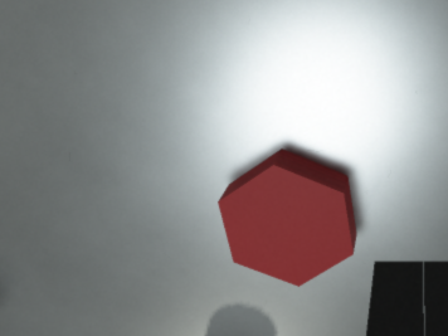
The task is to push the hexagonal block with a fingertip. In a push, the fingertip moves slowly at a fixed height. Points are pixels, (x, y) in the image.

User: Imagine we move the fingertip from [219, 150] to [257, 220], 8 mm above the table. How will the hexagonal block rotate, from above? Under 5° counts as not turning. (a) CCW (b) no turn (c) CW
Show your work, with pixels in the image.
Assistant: In the image, it goes mostly down.
The center of mass is at [290, 219].
The push's line passes left of the center of mass.
Pushing down, left of the center of mass, turns it counterclockwise.
Answer: a
